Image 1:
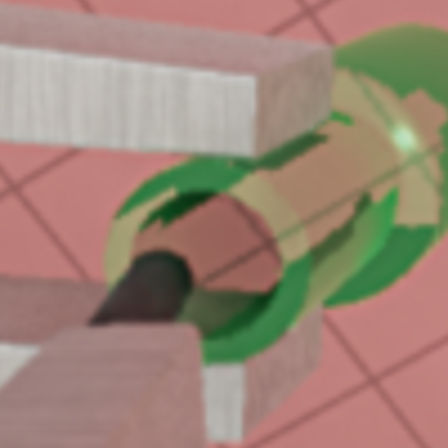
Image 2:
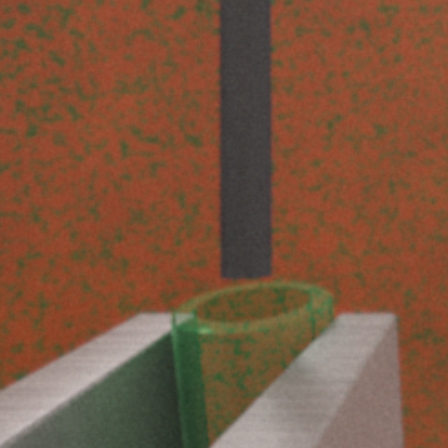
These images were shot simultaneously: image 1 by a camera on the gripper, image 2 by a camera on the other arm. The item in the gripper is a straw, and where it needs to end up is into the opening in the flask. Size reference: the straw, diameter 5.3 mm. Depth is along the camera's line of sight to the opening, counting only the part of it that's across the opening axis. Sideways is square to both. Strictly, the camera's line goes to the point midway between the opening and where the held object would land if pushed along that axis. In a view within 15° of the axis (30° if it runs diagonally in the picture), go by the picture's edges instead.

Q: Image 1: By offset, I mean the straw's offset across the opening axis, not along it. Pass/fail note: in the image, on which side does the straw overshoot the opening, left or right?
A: Left
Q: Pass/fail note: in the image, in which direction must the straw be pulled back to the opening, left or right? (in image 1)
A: Right
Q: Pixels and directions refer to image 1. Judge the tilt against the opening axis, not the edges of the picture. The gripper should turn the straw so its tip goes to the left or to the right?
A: So the tip goes to the right.
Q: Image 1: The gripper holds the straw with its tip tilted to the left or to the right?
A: The tip is tilted to the left.
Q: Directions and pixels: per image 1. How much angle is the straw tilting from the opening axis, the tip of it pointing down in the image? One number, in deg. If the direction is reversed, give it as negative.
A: 0.0
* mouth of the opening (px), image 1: [205, 265]
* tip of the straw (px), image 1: [159, 281]
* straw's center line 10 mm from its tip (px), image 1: [140, 311]
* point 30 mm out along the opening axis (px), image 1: [59, 364]
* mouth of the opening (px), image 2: [254, 303]
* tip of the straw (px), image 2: [246, 276]
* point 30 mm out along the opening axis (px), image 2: [231, 38]
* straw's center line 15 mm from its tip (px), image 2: [246, 141]
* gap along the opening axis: 3.9 mm
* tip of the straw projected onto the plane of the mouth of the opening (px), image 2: [249, 310]
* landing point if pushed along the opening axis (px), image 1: [176, 270]
